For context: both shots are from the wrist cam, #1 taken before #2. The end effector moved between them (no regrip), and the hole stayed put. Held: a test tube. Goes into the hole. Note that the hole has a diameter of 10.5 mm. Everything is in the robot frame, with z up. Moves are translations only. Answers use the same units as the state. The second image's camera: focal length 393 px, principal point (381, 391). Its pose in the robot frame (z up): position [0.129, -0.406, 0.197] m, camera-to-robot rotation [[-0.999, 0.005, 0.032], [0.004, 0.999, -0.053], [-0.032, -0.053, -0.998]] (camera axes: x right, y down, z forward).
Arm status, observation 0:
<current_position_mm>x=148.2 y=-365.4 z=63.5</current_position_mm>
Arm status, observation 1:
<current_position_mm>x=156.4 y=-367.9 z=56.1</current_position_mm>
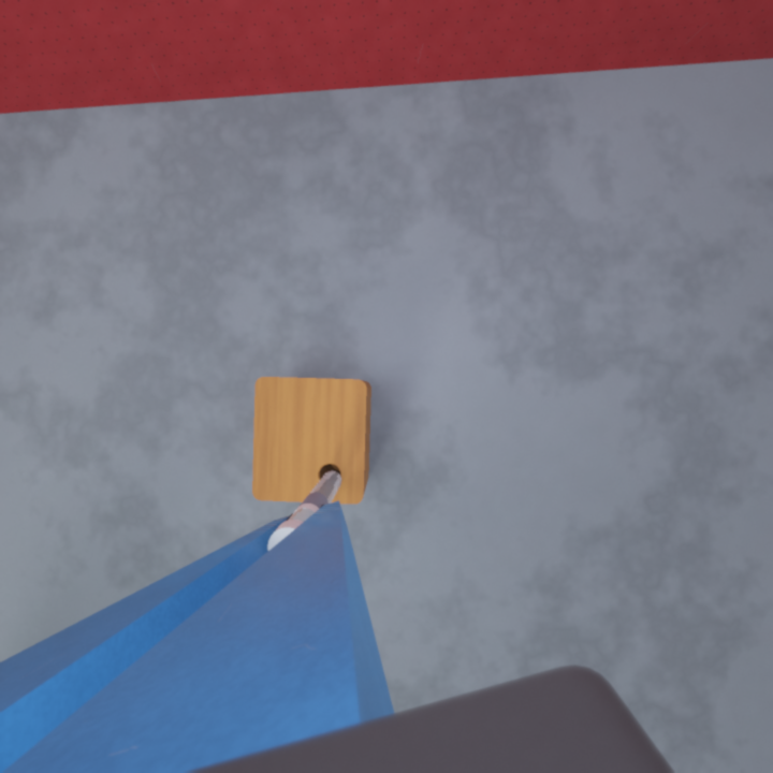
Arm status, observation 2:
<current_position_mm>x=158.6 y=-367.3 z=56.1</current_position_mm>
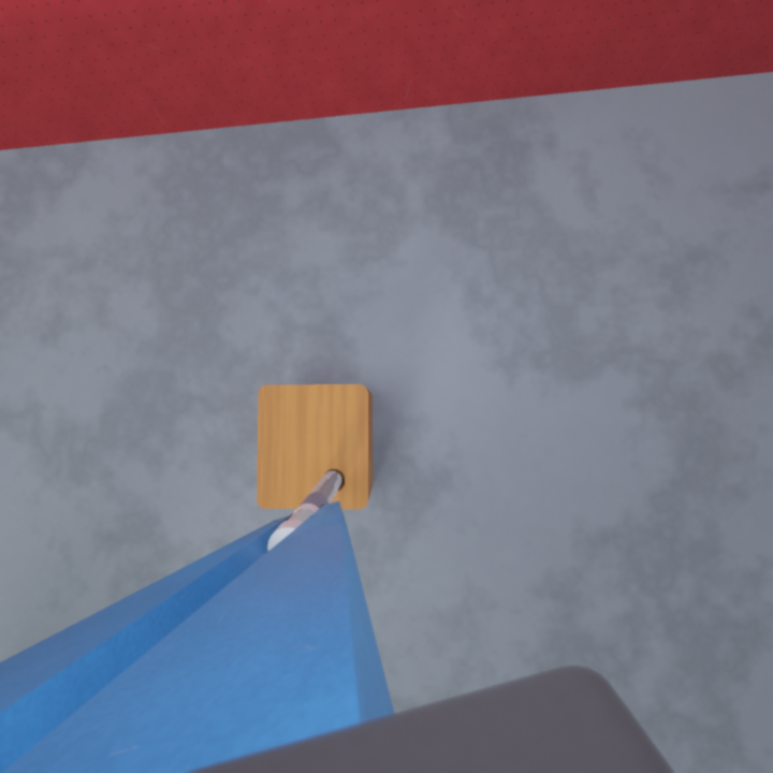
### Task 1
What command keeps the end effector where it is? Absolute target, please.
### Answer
x=158.6 y=-367.3 z=56.1
